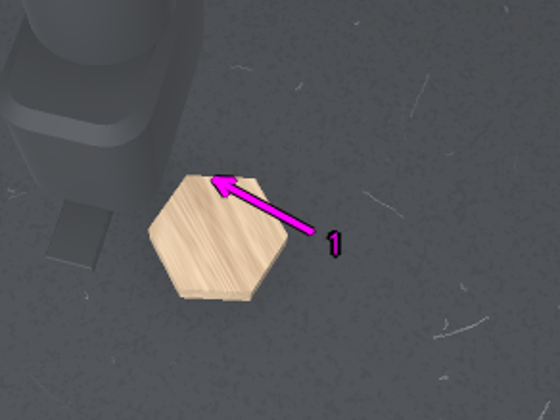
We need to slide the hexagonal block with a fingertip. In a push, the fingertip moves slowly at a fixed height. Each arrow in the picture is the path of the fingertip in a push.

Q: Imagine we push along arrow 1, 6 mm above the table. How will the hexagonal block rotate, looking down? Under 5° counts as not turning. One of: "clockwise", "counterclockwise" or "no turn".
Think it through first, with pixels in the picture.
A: The push goes from (311, 231) to (215, 180).
In the picture, it goes mostly left.
The center of mass is at (217, 237).
The push's line passes above the center of mass.
Pushing left, above the center of mass, turns it counterclockwise.
Answer: counterclockwise
